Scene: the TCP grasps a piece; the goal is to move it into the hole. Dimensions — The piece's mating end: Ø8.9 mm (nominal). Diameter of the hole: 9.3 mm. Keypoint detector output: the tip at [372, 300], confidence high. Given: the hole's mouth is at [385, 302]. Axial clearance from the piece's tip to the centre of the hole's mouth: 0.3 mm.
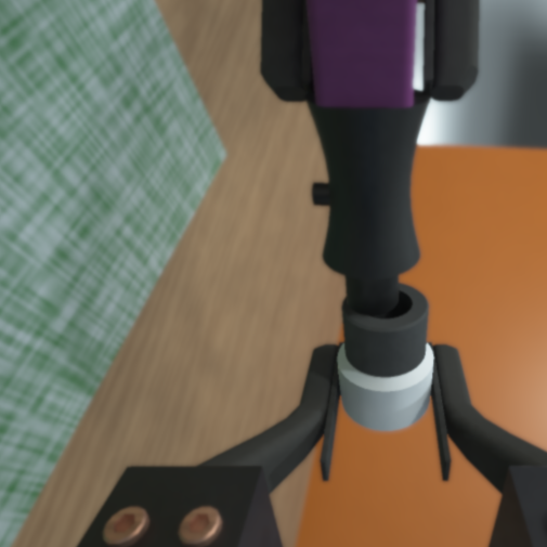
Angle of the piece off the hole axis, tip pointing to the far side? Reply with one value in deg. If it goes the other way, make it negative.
3

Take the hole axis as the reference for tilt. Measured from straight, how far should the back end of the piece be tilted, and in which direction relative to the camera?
3°, away from the camera
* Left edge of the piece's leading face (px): [347, 300]
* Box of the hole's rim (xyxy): [357, 288, 412, 318]
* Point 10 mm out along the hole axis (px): [385, 249]
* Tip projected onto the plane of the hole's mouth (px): [372, 301]
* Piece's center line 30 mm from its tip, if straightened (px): [367, 102]
